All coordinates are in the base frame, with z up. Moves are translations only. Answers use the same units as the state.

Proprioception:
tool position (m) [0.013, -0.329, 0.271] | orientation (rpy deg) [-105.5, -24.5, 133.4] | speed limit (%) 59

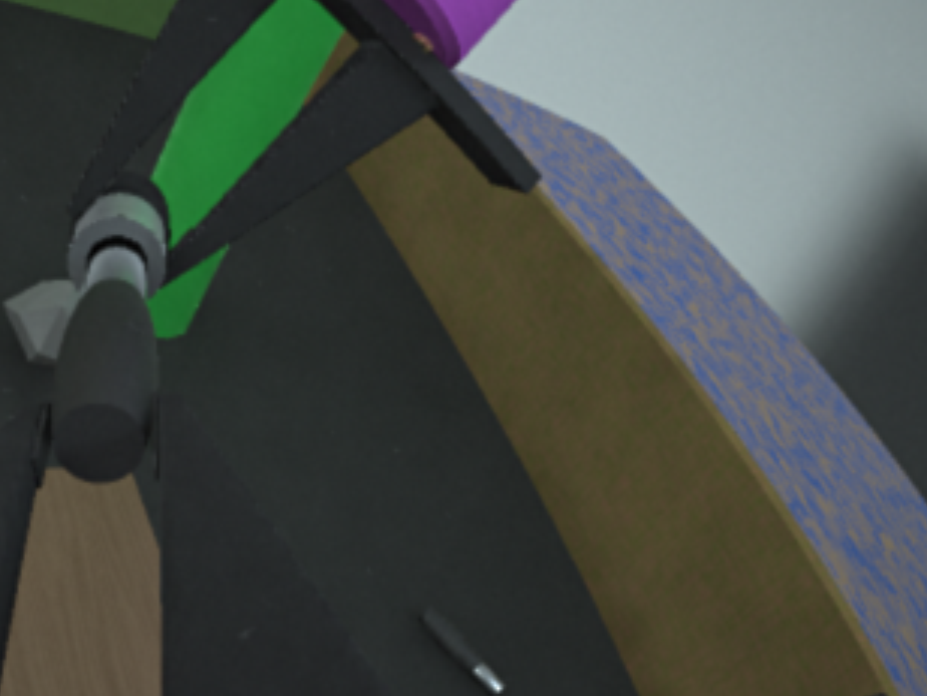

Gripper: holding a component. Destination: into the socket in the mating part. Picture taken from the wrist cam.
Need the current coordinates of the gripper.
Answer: [0.013, -0.329, 0.271]
